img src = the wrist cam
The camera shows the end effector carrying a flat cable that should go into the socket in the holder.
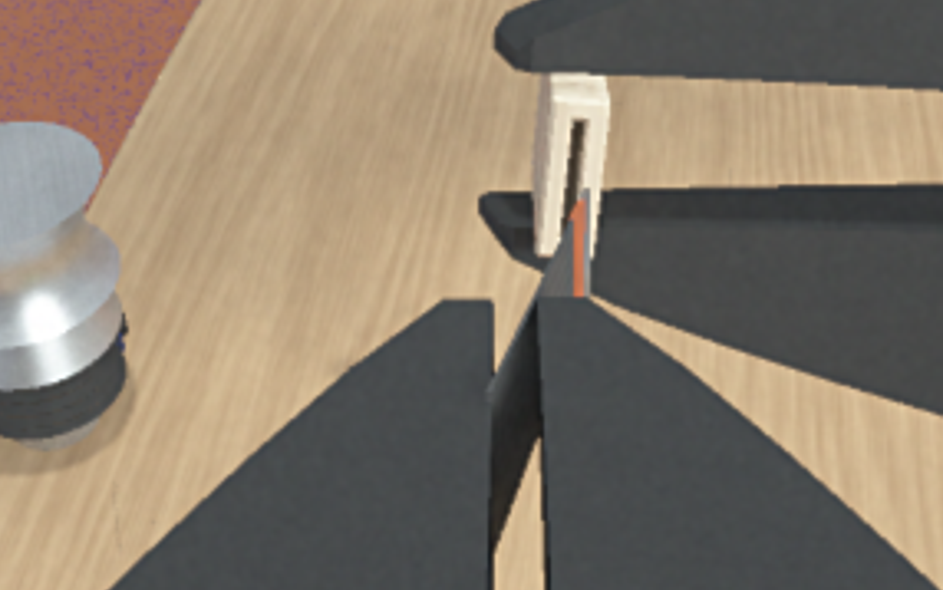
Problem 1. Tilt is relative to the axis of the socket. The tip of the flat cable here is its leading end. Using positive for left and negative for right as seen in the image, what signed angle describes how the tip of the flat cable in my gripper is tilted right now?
-8°
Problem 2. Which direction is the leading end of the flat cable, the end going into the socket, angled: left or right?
right
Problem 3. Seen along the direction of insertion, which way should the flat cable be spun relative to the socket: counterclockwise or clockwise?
It should be spun clockwise.
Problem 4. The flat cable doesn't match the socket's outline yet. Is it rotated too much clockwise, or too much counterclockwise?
It's rotated too much counterclockwise.
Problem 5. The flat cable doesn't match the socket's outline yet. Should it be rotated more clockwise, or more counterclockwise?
It should be rotated more clockwise.
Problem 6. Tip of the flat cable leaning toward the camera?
No
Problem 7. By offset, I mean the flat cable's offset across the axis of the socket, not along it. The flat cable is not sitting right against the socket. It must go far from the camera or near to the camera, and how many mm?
Near to the camera, by 4 mm.
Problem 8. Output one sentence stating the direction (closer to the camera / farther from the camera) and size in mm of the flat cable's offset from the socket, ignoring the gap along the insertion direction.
The flat cable is 4 mm farther from the camera.
